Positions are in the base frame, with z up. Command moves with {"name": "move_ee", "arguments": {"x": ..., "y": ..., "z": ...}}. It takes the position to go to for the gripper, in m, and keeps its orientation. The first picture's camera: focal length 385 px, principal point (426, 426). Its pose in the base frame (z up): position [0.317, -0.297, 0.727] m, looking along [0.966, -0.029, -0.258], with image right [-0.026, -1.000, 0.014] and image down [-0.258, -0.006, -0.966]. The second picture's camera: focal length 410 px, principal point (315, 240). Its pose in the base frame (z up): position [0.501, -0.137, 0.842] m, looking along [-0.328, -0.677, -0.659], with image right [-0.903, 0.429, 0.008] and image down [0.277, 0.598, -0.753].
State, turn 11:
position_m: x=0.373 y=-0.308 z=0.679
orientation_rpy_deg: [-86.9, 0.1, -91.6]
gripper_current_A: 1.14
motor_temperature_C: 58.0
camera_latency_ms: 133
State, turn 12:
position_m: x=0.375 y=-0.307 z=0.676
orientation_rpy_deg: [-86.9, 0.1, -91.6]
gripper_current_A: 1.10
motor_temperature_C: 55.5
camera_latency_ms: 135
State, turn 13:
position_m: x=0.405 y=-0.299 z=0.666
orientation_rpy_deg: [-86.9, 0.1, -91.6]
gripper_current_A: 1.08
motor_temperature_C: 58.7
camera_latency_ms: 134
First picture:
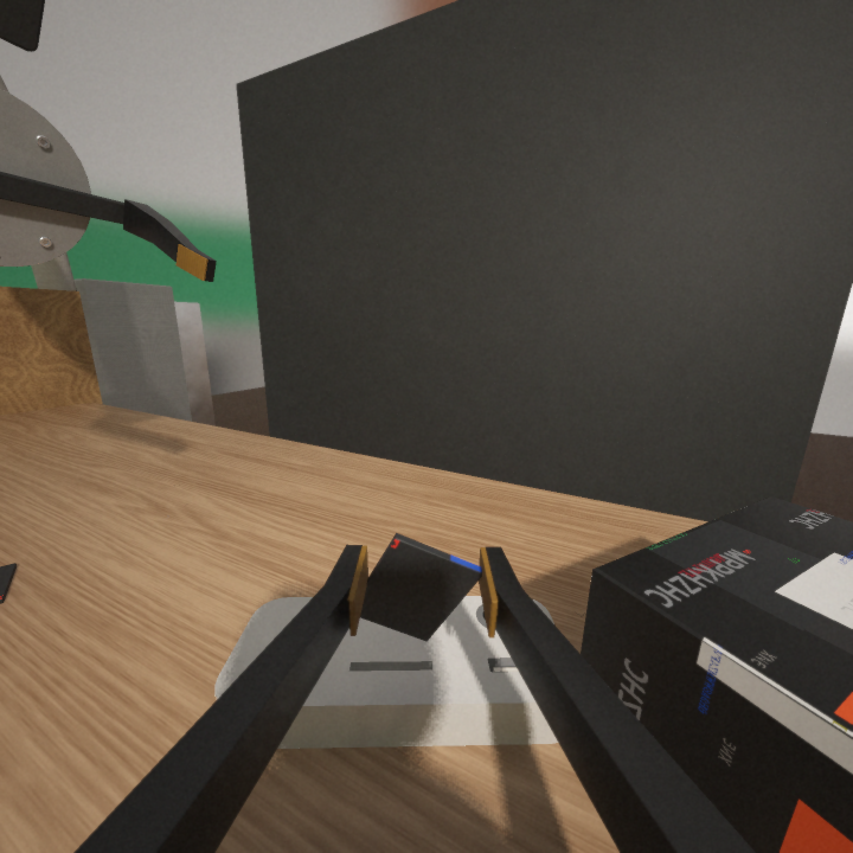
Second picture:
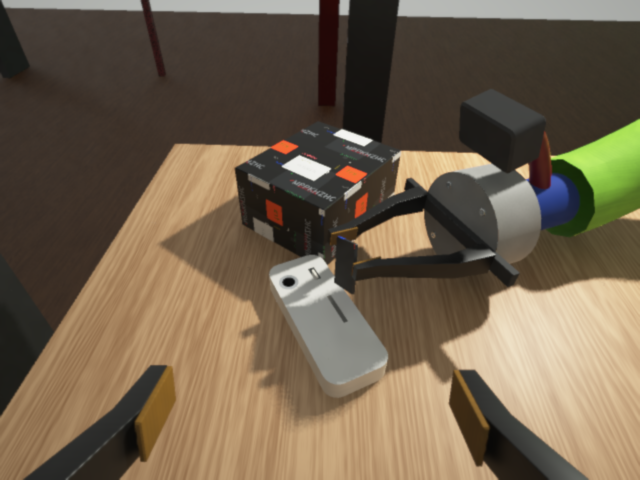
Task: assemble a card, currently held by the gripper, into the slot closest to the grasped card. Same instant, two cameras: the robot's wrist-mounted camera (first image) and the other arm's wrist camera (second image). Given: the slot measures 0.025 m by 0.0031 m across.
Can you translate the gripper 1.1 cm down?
{"name": "move_ee", "arguments": {"x": 0.405, "y": -0.299, "z": 0.655}}
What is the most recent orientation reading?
[-86.9, 0.1, -91.6]
